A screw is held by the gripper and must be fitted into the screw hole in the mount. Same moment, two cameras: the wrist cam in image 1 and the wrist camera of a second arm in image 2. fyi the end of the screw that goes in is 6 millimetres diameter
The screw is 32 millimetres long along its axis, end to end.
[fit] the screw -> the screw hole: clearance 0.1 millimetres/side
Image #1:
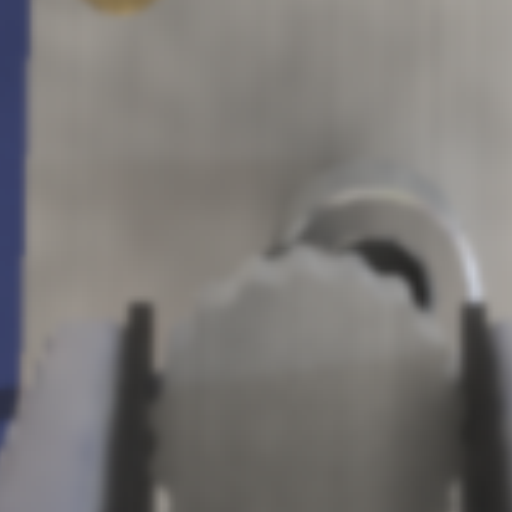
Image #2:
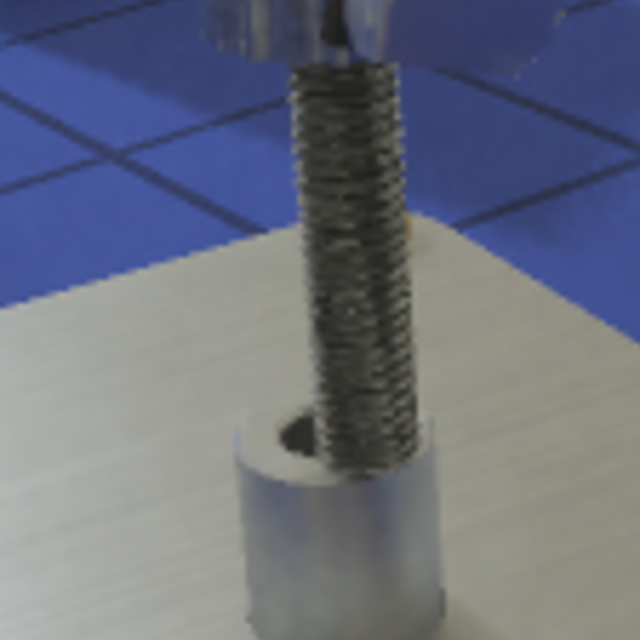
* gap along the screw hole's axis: 0.2 mm
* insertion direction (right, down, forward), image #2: [0.09, 0.90, 0.43]
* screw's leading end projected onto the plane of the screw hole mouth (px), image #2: [369, 458]

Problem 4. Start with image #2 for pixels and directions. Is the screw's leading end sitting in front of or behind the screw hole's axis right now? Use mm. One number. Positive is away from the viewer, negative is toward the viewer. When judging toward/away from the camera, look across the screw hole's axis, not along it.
-3.9

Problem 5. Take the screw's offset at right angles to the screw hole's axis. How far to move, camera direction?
3.9 mm away from the camera.
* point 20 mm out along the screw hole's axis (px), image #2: [307, 106]
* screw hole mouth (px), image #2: [333, 428]

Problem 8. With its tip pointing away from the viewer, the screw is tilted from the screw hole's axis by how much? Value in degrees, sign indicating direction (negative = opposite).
-1.4

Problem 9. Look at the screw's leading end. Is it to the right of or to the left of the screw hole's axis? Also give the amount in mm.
1.9 mm right
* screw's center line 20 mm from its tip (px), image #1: [303, 376]
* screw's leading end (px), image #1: [296, 294]
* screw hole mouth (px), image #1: [374, 296]
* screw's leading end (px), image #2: [368, 455]
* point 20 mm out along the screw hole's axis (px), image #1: [384, 372]
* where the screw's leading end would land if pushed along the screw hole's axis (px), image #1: [296, 294]
